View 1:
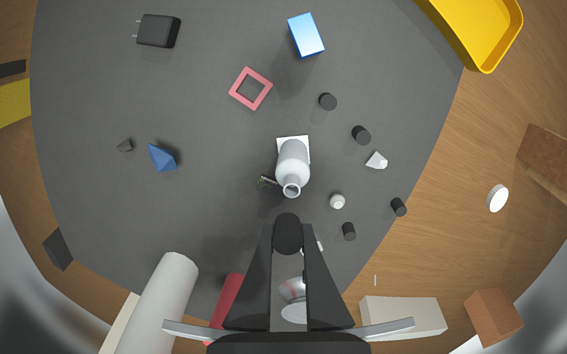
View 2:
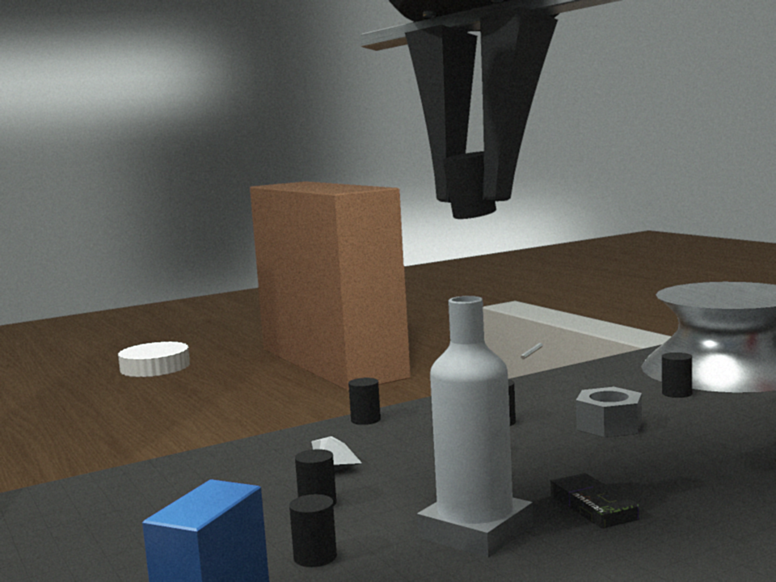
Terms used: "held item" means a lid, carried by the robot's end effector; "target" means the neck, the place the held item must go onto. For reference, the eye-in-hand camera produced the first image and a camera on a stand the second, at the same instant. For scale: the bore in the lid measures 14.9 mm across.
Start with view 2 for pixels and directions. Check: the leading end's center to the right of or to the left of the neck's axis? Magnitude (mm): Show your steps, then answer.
Leading end at [474, 213], neck at [465, 299]
Gap along the axis ≈ 33.6 mm
Pushed straight on, it lands at [478, 297]
Its miss has a component of 13.0 px to the right
Scale that way ≈ 2.51 px/mm
Offset = 13.0 / 2.51 = 5.2 mm
Answer: Right, 5.2 mm
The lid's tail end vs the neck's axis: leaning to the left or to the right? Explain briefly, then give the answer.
Leading end at [474, 213]
20 mm back along its center line: [466, 164]
If it were straight, that would be at [472, 162]
The difference has a component of 6.5 px to the left
At about 2.57 px/mm, that's 6.5 / 2.57 = 2.5 mm
Its tail end leans asin(2.5 / 20) = 7° that way, so its leading end points to the right
Answer: Left
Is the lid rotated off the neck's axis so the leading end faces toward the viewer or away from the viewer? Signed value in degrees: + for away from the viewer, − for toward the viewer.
4
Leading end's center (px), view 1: [287, 223]
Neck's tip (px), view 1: [291, 190]
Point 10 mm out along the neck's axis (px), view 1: [291, 197]
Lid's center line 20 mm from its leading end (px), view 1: [287, 240]
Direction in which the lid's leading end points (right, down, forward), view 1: [0.01, -0.32, 0.95]
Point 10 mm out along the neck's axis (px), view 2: [464, 274]
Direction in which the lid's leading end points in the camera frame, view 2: [0.19, 0.95, 0.24]
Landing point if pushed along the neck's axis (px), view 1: [289, 196]
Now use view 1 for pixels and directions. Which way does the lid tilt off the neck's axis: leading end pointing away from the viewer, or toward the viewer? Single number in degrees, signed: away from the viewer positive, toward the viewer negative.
8
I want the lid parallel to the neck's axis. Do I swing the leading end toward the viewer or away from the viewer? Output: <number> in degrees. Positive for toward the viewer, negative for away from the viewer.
8
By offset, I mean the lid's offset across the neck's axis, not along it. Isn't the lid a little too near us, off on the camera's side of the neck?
No
